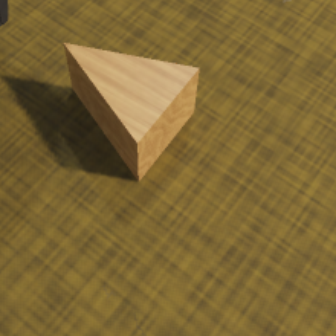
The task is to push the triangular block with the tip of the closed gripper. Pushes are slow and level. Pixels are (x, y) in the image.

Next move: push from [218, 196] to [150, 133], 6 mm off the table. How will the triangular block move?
It slides along with almost no turn.
